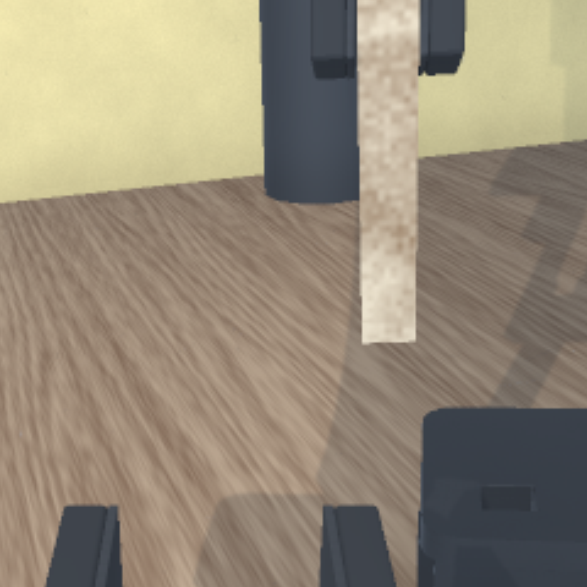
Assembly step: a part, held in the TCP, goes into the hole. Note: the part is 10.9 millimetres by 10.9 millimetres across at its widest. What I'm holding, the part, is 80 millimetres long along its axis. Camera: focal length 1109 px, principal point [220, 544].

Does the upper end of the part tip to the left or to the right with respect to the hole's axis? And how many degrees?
Left, 1.1°
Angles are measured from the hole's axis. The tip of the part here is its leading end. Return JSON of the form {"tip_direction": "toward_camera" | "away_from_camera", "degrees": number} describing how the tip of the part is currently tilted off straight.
{"tip_direction": "away_from_camera", "degrees": 5.4}
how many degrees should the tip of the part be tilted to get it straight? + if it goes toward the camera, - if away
+5.4°
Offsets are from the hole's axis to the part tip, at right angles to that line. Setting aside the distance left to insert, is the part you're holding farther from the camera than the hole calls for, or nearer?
Nearer
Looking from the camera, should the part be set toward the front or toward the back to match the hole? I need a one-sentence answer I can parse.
It should be set toward the back.
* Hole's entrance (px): [507, 497]
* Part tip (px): [388, 331]
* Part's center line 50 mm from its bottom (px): [387, 81]
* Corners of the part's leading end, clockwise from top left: [362, 321], [413, 319], [415, 341], [362, 343]
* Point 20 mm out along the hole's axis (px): [514, 418]
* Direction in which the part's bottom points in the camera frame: [0.09, 0.82, 0.57]
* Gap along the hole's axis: 44 mm
